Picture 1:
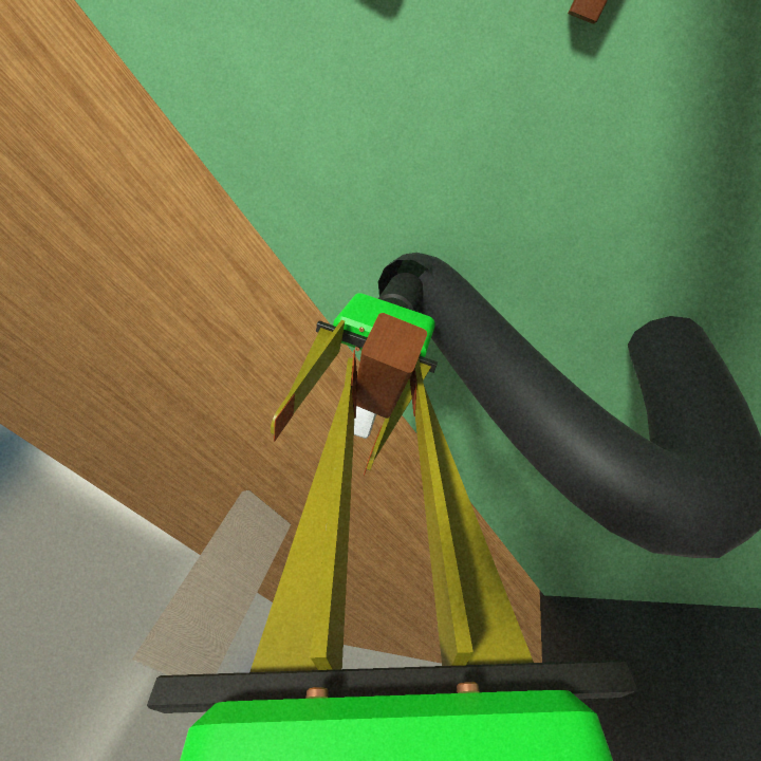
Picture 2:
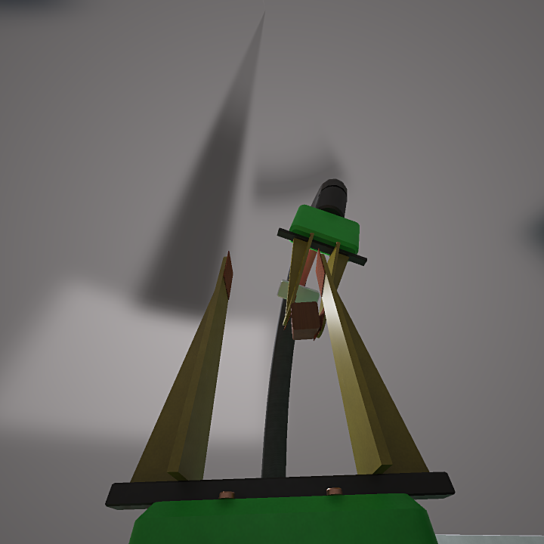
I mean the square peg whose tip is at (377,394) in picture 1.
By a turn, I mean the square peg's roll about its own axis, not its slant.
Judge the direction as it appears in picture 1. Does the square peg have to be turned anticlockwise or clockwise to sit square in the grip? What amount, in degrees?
Anticlockwise, 22°
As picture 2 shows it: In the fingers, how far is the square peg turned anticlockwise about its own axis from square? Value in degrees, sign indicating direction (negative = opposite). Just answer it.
+22
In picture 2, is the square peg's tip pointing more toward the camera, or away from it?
Toward
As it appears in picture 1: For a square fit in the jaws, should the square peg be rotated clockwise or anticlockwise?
Anticlockwise
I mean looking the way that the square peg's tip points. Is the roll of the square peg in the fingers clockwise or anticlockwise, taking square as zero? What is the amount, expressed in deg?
Clockwise, 22°
